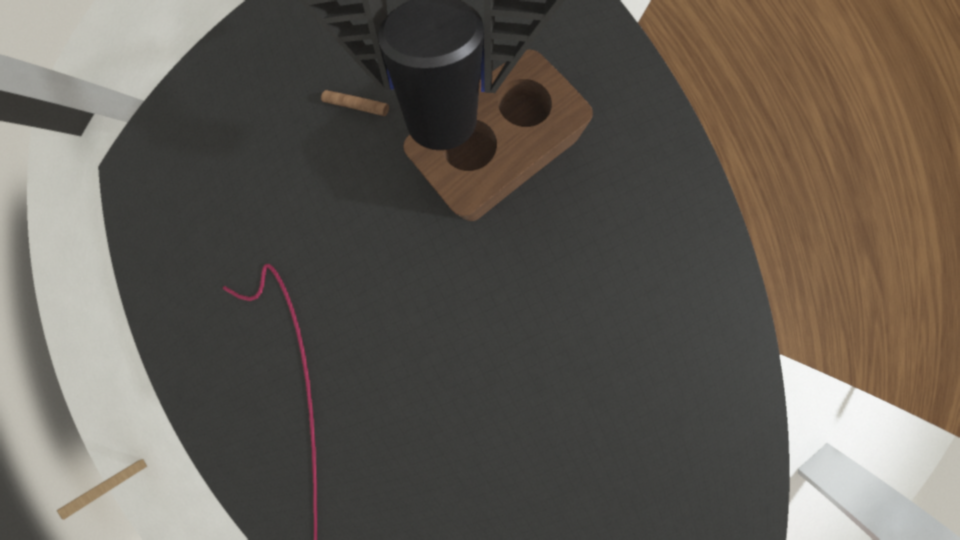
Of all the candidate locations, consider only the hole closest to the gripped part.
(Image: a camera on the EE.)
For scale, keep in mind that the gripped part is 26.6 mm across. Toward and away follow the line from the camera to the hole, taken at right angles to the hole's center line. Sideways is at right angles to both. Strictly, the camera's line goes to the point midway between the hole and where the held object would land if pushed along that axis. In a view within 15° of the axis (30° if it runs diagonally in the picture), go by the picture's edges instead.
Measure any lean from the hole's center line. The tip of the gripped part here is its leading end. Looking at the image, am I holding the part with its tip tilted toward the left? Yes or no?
Yes
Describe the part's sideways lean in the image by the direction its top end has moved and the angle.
Right, 9.1°
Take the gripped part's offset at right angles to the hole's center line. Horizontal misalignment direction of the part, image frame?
left
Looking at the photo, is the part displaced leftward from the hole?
Yes
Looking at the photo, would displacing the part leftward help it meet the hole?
No
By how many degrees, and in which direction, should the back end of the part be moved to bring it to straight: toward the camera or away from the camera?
4.9°, toward the camera
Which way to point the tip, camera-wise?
Away from the camera.
